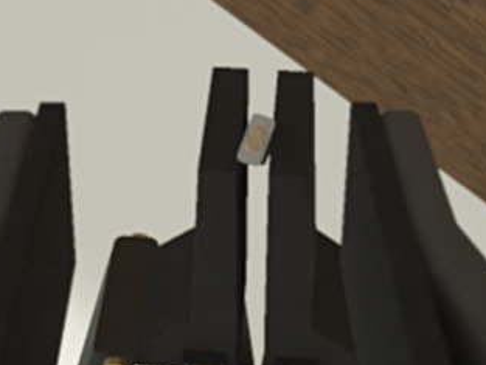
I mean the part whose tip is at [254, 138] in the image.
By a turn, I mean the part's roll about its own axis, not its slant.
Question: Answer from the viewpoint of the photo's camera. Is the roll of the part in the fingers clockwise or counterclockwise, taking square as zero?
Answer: clockwise

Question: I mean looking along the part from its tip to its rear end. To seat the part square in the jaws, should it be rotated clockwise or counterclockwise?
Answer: counterclockwise
